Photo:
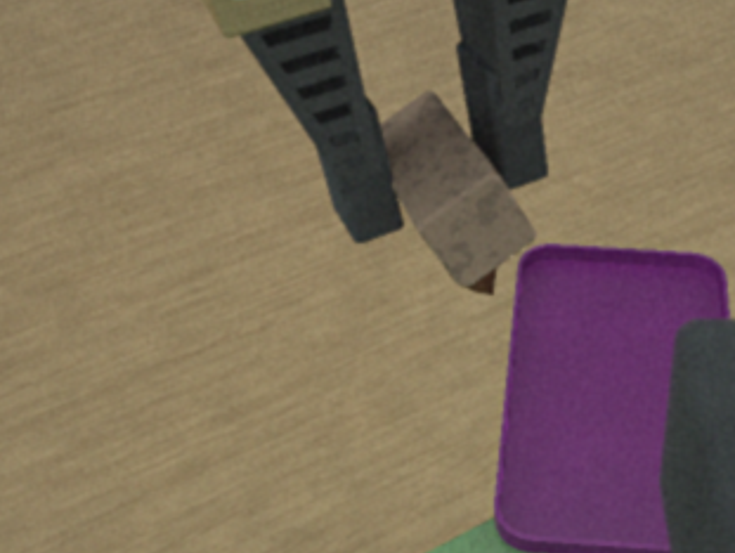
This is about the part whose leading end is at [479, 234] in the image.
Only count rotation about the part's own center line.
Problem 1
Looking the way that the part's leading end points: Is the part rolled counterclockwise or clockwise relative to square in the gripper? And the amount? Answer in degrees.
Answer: 20° clockwise

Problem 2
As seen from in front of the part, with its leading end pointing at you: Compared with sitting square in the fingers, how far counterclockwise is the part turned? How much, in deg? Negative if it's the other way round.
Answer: 20
